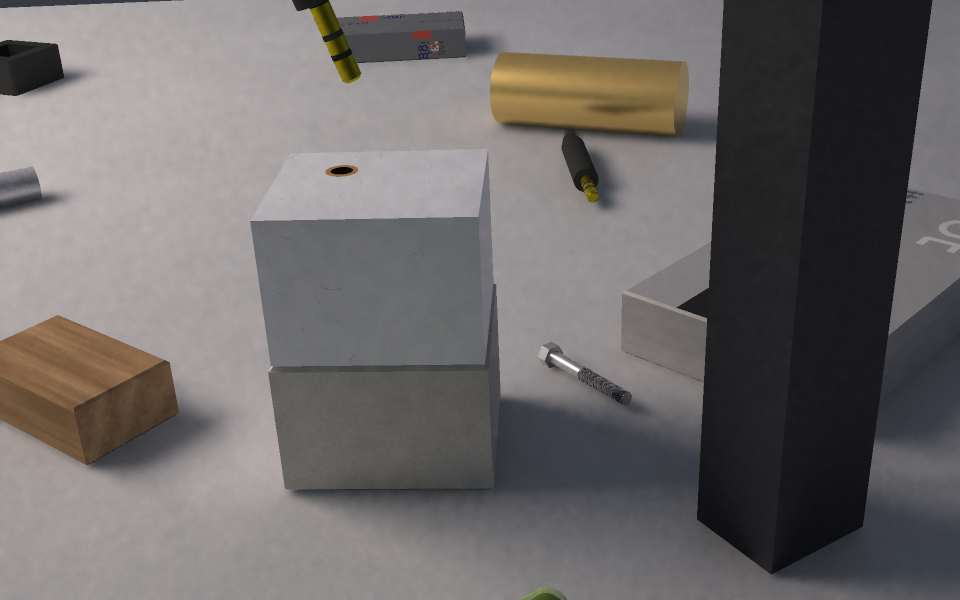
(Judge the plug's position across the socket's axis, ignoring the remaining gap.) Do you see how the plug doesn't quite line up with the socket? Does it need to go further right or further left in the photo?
It needs to go further left.
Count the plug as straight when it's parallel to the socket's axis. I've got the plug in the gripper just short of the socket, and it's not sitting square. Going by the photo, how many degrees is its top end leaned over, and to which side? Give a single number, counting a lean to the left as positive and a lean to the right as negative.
19°
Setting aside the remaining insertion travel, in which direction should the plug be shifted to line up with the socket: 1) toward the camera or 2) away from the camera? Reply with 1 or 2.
2
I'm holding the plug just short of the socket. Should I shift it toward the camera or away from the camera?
I should shift it away from the camera.
